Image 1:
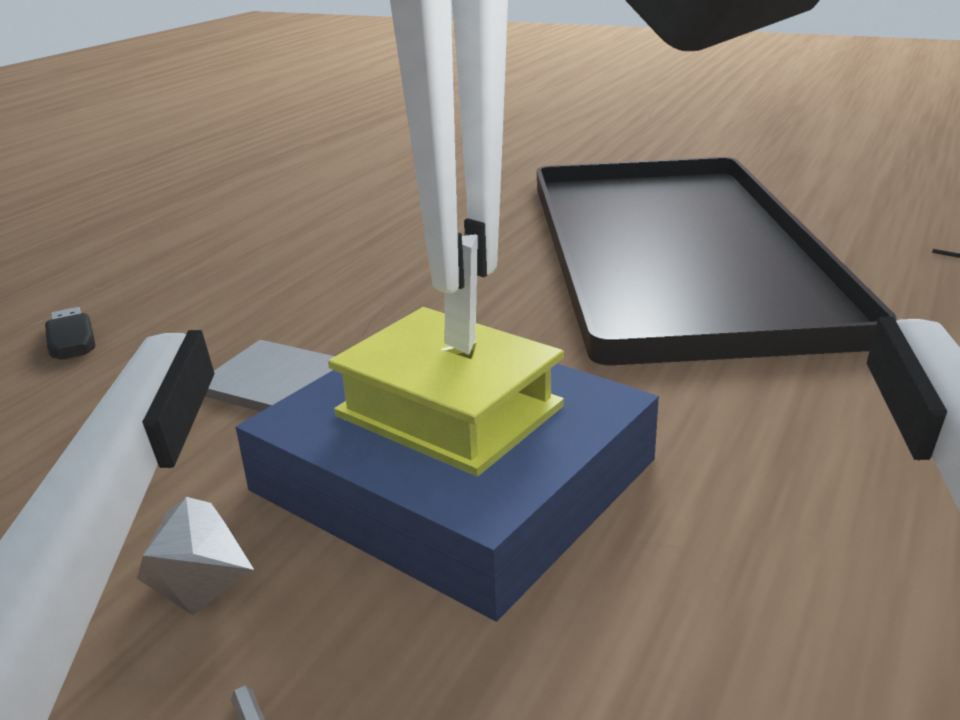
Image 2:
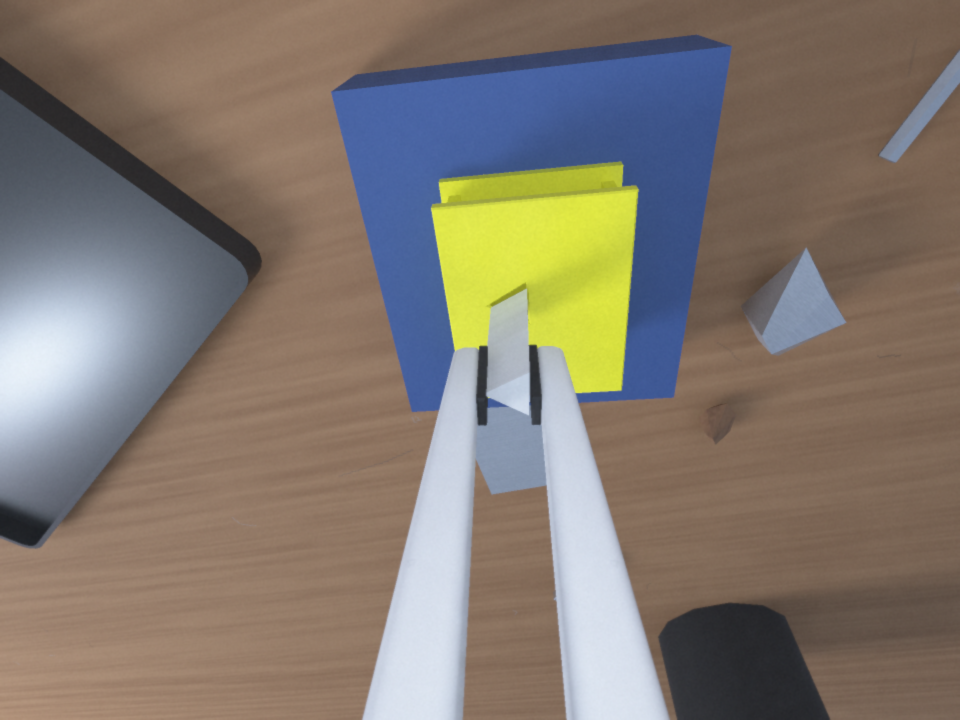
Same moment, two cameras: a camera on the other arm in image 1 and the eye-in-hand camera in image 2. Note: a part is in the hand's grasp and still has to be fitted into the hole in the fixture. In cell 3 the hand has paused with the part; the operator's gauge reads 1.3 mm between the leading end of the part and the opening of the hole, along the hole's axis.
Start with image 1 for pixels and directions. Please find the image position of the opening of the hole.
(463, 349)
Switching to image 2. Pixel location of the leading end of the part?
(514, 307)
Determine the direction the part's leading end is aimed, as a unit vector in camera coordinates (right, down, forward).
[0.06, -0.55, 0.83]
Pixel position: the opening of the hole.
(514, 304)
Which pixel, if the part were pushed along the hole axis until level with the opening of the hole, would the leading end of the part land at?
(514, 304)
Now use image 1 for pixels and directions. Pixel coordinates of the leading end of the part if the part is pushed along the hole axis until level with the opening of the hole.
(463, 349)
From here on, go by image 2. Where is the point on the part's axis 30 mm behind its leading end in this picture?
(513, 379)
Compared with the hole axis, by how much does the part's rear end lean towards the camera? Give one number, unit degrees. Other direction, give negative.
4
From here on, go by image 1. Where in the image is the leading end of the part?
(462, 345)
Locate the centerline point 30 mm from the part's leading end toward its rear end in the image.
(464, 255)
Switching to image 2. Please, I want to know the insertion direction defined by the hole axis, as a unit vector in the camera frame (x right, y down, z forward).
[0.03, -0.61, 0.79]
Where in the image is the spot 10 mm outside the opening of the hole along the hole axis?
(515, 326)
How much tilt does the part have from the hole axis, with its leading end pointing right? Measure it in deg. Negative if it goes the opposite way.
1
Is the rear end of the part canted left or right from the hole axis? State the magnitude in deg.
Left, 1°
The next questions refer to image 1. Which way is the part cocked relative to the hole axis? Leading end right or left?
Left
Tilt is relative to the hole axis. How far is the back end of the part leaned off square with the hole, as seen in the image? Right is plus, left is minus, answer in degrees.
4°
